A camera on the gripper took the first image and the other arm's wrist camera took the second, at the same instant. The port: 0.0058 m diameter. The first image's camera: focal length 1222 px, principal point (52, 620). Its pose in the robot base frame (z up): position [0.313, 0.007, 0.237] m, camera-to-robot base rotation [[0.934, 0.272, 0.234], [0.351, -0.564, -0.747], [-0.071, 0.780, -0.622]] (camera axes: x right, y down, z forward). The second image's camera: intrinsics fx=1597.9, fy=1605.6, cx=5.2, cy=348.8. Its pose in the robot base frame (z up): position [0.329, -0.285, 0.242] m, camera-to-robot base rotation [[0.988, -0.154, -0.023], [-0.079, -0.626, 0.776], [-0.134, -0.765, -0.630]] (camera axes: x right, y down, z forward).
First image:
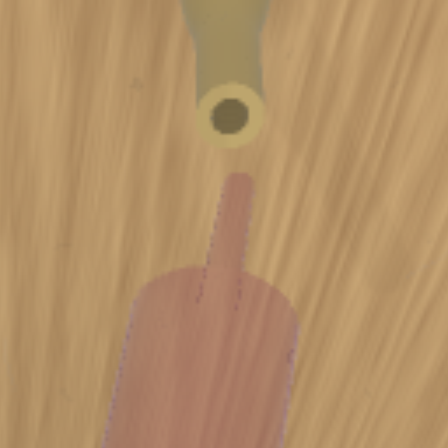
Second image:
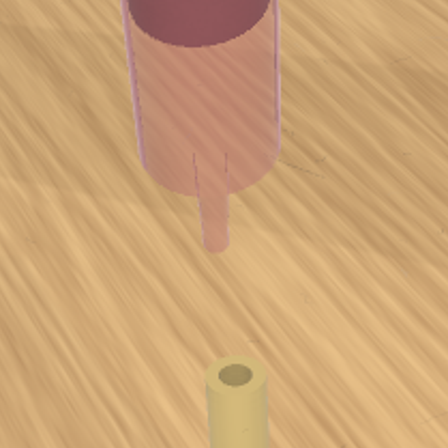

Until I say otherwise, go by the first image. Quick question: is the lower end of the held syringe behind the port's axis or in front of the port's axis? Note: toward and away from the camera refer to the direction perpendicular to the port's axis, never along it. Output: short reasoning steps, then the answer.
The first image: tip at (239, 184), port at (229, 116)
The second image: tip at (216, 243), port at (235, 375)
Let g be the gap along the axis, d the offset away from the first image's camera, and s the offset to the right in the first image
s ≈ 0.9 mm
In the first image it looks 8.5 mm out along the axis: 0.49 g + 0.87 d = 8.5
In the second image it looks 21.5 mm out along the axis: 0.76 g - 0.52 d + 0.4 s = 21.5
Solving: g = 24.9 mm, d = -4.3 mm
So: In front
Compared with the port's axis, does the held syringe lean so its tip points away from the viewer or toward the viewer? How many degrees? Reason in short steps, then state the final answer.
If it were straight, the held syringe would be seen about 32° from end-on
It's seen about 45° from end-on
Its tail end leans 45 - 32 = 13° away from the viewer, so its tip points toward the viewer
So: Toward, 13°
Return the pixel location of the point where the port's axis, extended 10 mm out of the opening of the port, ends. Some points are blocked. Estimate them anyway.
(231, 153)
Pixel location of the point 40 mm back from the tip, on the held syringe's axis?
(195, 427)
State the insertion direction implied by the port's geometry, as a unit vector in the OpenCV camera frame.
[0.07, -0.78, 0.62]
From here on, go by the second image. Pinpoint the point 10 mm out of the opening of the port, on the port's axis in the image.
(232, 329)
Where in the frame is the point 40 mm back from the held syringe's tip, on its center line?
(203, 67)
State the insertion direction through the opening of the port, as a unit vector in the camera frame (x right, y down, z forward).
[0.13, 0.76, 0.63]
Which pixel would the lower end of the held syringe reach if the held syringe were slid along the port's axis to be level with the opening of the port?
(223, 360)
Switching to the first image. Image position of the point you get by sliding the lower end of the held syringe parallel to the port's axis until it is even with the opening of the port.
(235, 88)
